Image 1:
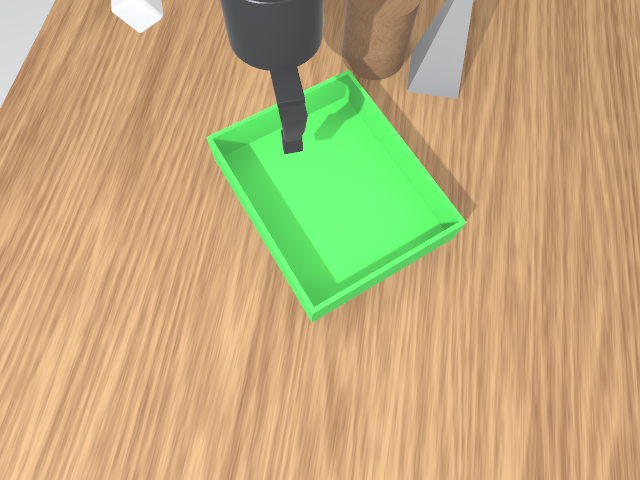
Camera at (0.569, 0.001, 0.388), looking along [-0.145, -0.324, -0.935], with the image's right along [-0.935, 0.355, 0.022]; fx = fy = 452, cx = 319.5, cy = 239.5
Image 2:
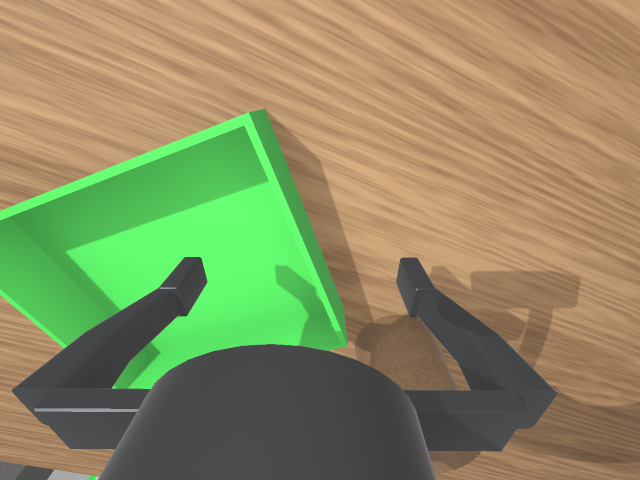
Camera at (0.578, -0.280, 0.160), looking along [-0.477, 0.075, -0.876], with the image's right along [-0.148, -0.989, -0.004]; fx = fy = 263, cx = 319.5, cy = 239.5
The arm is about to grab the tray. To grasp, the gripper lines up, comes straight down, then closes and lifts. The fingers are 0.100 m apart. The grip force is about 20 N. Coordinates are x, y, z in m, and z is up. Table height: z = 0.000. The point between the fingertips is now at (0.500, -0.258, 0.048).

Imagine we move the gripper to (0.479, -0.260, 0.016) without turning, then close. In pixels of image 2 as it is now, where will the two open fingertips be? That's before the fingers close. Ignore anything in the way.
(238, 267) and (388, 268)

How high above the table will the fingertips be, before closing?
0.016 m

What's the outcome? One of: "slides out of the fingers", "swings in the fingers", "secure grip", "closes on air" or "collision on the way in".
secure grip

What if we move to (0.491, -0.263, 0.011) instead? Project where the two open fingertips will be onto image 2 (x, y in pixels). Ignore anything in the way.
(239, 248) and (391, 248)

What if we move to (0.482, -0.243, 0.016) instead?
(212, 267) and (362, 268)

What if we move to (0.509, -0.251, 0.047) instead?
(186, 257) and (381, 258)

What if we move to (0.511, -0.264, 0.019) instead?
(227, 225) and (395, 226)
